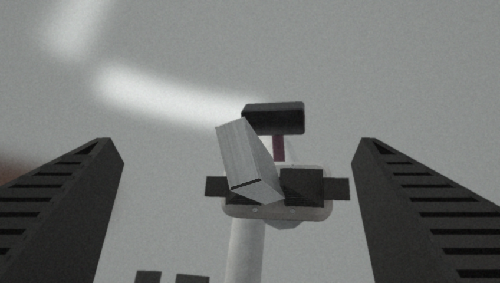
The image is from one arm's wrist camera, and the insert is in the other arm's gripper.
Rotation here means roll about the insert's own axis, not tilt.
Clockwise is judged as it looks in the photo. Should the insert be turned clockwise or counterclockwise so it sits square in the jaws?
Clockwise
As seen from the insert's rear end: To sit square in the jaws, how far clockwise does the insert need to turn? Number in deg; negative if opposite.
-18
